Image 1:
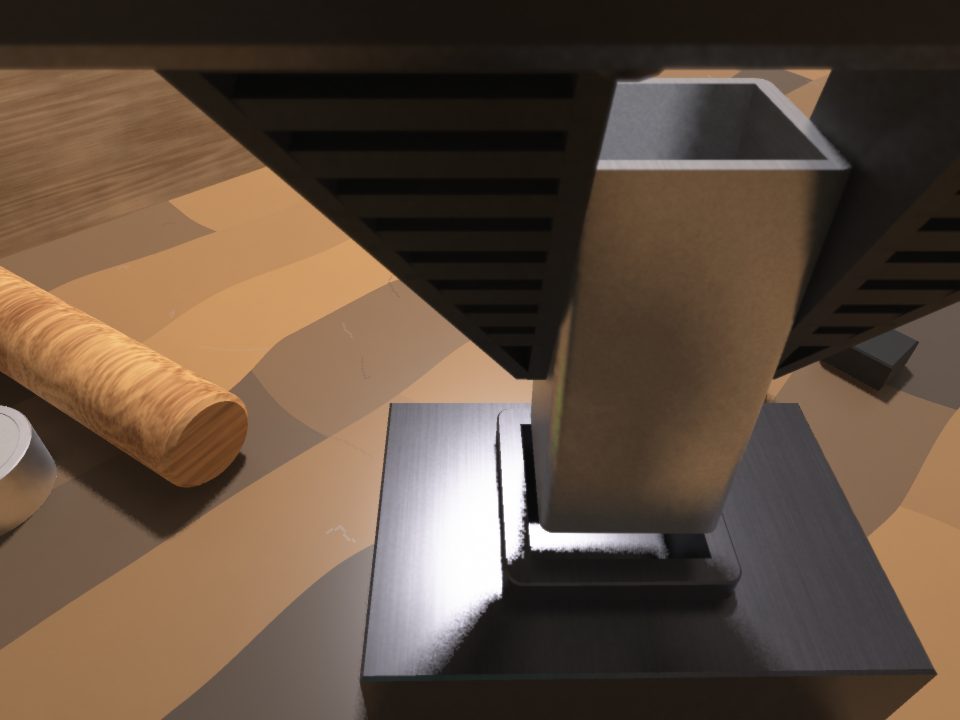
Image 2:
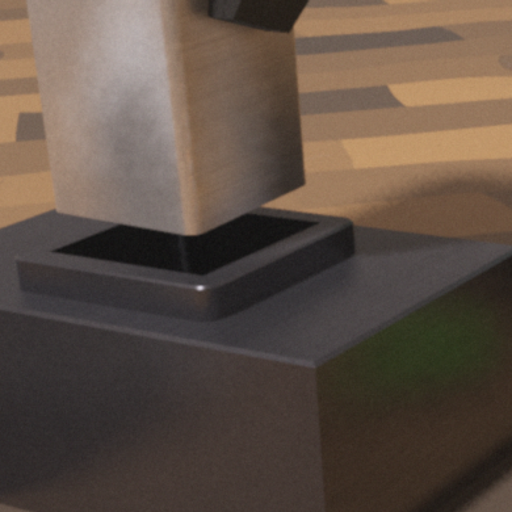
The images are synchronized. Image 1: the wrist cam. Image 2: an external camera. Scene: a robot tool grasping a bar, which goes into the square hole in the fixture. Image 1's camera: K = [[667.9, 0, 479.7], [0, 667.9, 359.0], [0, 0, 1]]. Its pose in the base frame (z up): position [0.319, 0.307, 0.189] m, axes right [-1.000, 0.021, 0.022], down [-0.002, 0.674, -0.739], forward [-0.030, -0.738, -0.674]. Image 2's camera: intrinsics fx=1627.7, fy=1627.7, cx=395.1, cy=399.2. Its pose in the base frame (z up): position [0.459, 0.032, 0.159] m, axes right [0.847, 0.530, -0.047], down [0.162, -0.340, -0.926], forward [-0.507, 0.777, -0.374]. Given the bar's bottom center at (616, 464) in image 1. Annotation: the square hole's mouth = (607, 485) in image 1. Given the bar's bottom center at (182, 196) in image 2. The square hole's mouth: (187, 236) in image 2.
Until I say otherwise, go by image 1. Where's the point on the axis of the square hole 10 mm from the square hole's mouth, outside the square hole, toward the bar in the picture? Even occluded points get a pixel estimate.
(615, 451)
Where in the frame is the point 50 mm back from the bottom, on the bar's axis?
(664, 220)
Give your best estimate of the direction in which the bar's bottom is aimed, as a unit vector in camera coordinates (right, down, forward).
[0.00, 0.76, 0.64]
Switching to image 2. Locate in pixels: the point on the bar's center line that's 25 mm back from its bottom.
(165, 42)
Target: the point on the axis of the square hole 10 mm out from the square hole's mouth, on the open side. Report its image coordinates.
(181, 177)
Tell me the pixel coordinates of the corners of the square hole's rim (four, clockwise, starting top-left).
(49, 251), (173, 203), (321, 222), (203, 275)
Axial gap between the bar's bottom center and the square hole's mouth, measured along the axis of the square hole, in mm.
6.6 mm
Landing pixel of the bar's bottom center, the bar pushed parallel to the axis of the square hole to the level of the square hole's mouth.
(186, 236)
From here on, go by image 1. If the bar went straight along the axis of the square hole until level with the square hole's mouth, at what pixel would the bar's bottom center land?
(610, 486)
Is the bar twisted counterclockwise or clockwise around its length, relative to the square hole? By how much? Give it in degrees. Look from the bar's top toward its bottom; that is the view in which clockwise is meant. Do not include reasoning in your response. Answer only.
Clockwise, 1 degree
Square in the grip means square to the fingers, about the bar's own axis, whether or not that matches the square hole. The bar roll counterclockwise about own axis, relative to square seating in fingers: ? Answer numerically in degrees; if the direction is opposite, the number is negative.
0
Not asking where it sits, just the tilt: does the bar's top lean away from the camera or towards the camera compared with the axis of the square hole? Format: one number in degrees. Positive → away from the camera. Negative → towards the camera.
+2
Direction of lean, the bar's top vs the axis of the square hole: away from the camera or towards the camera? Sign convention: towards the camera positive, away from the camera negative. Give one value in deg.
-2
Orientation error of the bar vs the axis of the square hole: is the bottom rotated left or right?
Right
